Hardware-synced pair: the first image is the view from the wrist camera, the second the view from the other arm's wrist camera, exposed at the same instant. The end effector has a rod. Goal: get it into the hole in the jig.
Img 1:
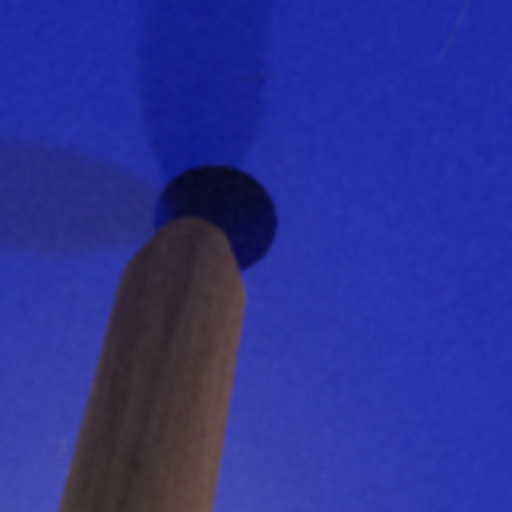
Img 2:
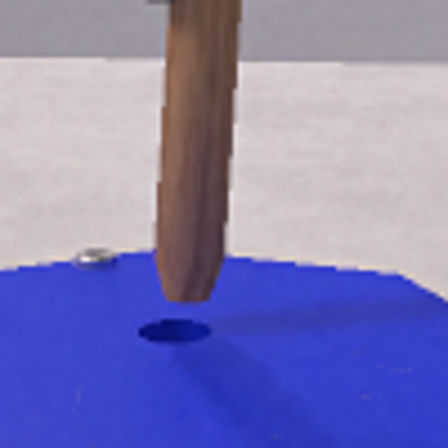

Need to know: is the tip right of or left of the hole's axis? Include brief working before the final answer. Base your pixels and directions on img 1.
Tip at (191, 252), hole at (215, 221)
Gap along the axis ≈ 4.8 mm
Pushed straight in, it lands at (194, 221)
Its miss has a component of 21.0 px left
Scale that way ≈ 12.56 px/mm
Offset = 21.0 / 12.56 = 1.7 mm
Answer: left
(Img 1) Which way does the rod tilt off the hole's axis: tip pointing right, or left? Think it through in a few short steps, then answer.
Tip at (191, 252)
20 mm back along its center line: (157, 415)
If it were straight, that would be at (177, 406)
The difference has a component of 19.5 px left
At about 14.74 px/mm, that's 19.5 / 14.74 = 1.3 mm
Its tail end leans asin(1.3 / 20) = 4° that way, so its tip points right
Answer: right
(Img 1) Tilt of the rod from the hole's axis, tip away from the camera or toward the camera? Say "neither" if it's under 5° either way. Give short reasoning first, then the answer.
If it were straight, the rod would be seen about 30° from end-on
It's seen about 33° from end-on
Its tail end leans 33 - 30 = 3° away from the camera, so its tip points toward the camera
Answer: neither
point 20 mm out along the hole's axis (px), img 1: (204, 365)
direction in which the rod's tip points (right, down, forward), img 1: [0.09, -0.31, 0.95]
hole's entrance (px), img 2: (175, 331)
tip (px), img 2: (187, 297)
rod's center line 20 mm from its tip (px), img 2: (195, 157)
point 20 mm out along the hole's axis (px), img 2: (175, 193)
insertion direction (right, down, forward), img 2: [-0.06, 0.97, 0.23]
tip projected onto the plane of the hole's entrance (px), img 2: (186, 329)
